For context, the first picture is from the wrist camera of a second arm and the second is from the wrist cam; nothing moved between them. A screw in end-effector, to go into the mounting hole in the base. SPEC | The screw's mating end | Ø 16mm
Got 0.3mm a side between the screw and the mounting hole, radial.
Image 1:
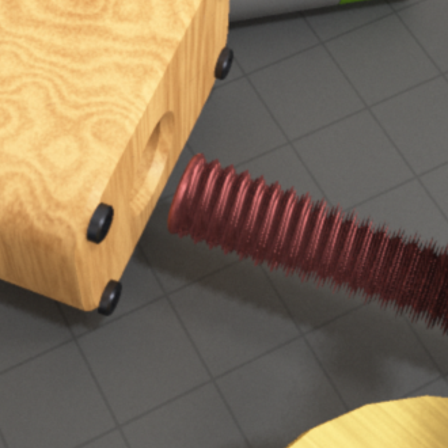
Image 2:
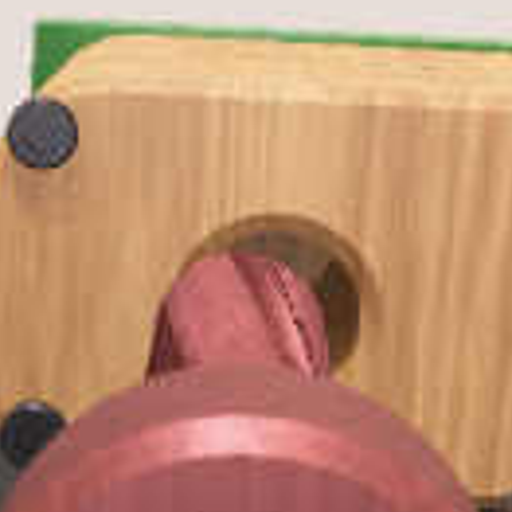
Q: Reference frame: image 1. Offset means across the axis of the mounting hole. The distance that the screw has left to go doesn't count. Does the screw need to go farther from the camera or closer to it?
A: Farther from the camera, by 1.5 mm.
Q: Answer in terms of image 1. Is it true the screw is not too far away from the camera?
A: Yes
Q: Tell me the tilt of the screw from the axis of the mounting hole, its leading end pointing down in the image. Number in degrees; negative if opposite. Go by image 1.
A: 0
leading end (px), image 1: [182, 192]
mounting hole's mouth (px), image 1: [152, 163]
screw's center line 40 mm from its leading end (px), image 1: [393, 269]
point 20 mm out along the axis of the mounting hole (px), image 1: [254, 199]
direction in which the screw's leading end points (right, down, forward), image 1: [-0.93, -0.33, 0.15]
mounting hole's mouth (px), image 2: [274, 321]
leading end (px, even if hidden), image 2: [238, 334]
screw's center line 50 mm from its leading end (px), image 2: [238, 464]
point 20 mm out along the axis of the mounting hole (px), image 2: [278, 360]
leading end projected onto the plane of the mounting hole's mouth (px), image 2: [238, 320]
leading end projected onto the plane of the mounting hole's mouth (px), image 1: [145, 179]
